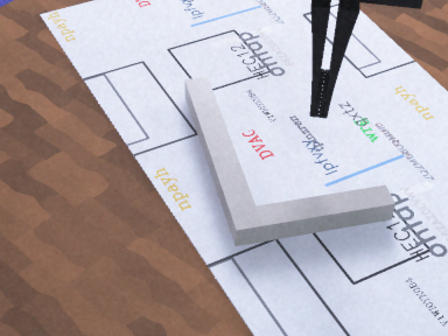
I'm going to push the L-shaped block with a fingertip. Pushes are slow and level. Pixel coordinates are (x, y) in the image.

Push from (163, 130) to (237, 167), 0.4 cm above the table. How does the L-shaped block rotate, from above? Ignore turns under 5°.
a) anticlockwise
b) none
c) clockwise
c
